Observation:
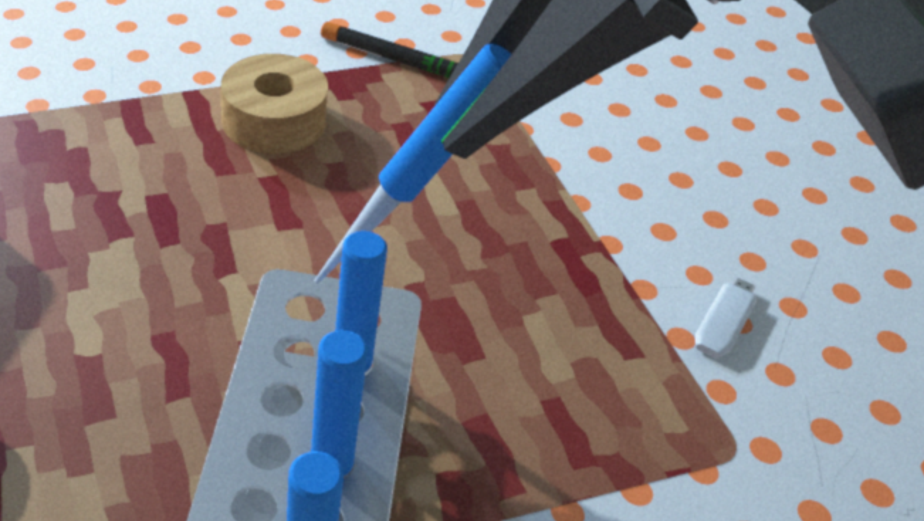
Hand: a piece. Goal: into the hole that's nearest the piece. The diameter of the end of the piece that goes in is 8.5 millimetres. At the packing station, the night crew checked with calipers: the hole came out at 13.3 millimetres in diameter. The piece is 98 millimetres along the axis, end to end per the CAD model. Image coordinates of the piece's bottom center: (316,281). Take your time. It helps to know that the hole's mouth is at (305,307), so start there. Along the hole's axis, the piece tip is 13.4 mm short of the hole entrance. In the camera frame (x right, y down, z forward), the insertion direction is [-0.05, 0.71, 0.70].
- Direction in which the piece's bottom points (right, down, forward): [-0.53, 0.64, 0.55]

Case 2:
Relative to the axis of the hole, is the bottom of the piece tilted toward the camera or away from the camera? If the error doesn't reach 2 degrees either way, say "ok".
Toward
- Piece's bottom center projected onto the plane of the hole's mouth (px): (314,309)

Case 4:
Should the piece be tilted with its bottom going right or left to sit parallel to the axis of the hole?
Right
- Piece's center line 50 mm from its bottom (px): (404,177)
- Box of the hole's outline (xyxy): [285, 292, 325, 322]

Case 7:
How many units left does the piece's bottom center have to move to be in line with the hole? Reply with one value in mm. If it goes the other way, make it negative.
+3.2

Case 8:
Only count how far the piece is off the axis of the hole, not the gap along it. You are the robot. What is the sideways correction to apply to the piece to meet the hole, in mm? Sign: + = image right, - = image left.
-3.2 mm
